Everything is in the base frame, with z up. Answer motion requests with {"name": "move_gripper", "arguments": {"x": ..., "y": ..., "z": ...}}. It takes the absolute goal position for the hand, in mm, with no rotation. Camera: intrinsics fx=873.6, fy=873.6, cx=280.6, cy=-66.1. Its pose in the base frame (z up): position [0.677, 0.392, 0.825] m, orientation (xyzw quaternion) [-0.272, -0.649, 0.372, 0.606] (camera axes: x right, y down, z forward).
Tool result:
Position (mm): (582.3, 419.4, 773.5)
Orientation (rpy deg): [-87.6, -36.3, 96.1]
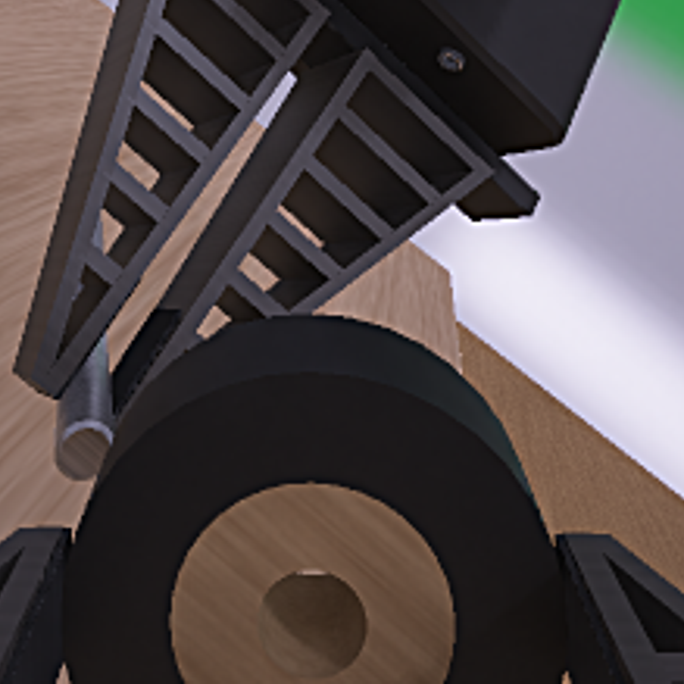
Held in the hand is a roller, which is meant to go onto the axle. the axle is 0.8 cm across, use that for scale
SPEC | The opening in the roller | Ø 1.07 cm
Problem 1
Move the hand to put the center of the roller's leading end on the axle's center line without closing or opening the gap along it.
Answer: {"name": "move_gripper", "arguments": {"x": 590.5, "y": 401.9, "z": 758.1}}
